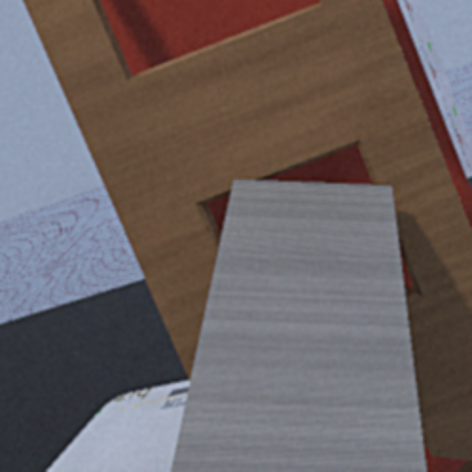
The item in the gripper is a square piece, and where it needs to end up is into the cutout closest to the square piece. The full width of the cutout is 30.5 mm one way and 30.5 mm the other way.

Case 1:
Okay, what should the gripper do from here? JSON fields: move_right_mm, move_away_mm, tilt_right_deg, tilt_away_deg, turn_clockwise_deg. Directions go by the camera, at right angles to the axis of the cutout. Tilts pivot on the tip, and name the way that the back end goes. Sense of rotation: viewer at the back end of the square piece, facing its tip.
{"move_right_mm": 0.1, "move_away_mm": 0.0, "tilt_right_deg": 0, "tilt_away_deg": -6, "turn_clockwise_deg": -24}

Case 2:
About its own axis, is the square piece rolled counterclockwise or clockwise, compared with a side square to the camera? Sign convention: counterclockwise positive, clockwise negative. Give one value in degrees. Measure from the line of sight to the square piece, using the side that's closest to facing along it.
0.0

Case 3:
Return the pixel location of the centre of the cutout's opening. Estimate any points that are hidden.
[310, 250]

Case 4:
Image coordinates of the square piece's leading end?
[309, 253]

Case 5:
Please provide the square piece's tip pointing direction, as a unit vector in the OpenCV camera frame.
[-0.02, -0.25, 0.97]

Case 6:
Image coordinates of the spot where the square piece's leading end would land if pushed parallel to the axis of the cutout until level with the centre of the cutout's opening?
[309, 250]
